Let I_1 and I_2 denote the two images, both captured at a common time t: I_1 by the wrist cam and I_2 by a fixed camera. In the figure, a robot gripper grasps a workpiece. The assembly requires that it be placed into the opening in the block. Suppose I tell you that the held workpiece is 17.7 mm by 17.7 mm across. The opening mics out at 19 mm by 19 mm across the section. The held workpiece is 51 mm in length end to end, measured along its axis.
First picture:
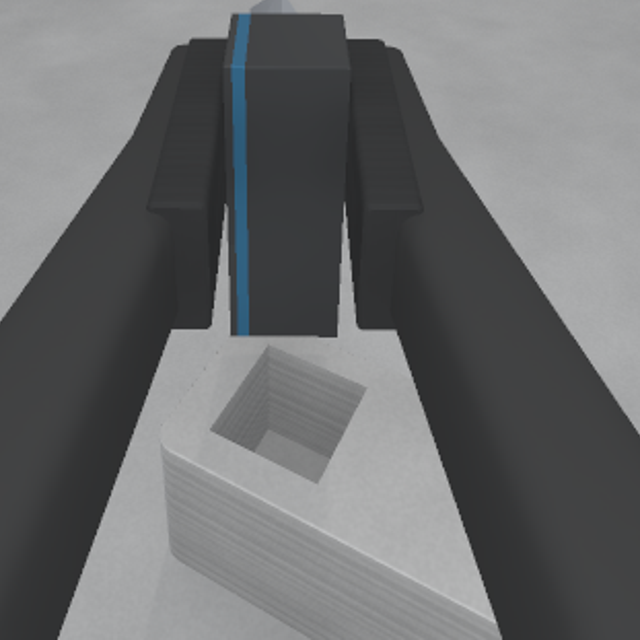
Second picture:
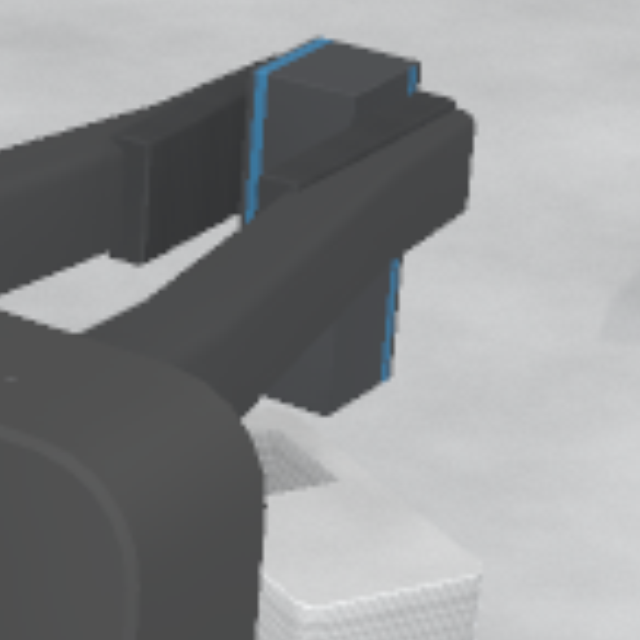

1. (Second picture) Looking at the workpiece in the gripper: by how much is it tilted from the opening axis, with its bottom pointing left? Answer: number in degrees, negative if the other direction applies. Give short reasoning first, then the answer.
Bottom at [309, 382]
50 mm back along its center line: [334, 74]
If it were straight, that would be at [334, 74]
The difference has a component of 0.0 px left
At about 7.05 px/mm, that's 0.0 / 7.05 = 0.0 mm
Its tail end leans asin(0.0 / 50) = 0° that way
Answer: 0

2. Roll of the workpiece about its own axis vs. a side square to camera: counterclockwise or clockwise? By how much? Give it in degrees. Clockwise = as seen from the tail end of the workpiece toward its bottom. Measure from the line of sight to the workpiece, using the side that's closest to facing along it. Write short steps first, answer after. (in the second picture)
Across its bottom, its midline runs from [259, 367] to [359, 398]
Square to the camera, that would run from [249, 378] to [368, 386]
So it's rolled about 31° clockwise
Answer: clockwise, 31 degrees

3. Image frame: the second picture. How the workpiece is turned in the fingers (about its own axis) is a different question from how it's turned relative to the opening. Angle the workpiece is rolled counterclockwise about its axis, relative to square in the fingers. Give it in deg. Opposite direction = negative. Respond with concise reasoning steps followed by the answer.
Across its bottom, its midline runs from [259, 367] to [359, 398]
Square in the fingers, that would run from [259, 367] to [359, 398]
So it's rolled about 0°
Answer: 0

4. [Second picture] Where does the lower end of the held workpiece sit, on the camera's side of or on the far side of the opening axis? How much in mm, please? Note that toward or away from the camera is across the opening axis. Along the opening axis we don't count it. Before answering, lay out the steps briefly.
The second picture: bottom at [309, 382], opening at [252, 465]
The first picture: bottom at [284, 298], opening at [290, 408]
Let g be the gap along the axis, d the offset away from the second picture's camera, and s the offset to the right in the second picture
s ≈ 7.4 mm
In the second picture it looks 13.2 mm out along the axis: 0.89 g + 0.45 d = 13.2
In the first picture it looks -1.4 mm across the axis (right is positive): -0.53 d + 0.85 s = -1.4
Solving: g = 7.5 mm, d = 14.5 mm
Answer: far side, 14.5 mm

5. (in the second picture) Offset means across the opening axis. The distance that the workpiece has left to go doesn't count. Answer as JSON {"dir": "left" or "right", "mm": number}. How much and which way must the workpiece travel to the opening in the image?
{"dir": "left", "mm": 7.4}

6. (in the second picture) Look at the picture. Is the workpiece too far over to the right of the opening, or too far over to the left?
right

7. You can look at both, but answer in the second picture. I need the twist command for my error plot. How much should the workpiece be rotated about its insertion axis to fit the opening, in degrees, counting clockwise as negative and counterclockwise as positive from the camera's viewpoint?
-28°

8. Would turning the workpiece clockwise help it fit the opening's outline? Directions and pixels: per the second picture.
Yes.
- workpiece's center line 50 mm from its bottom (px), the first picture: [287, 46]
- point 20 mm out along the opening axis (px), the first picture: [292, 316]
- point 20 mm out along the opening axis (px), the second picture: [261, 345]
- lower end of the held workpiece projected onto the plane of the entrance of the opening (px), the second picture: [305, 426]
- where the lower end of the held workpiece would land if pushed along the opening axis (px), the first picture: [284, 329]

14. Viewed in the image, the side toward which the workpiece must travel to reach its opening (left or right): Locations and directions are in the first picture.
Right

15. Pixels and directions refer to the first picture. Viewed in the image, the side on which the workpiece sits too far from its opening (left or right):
Left
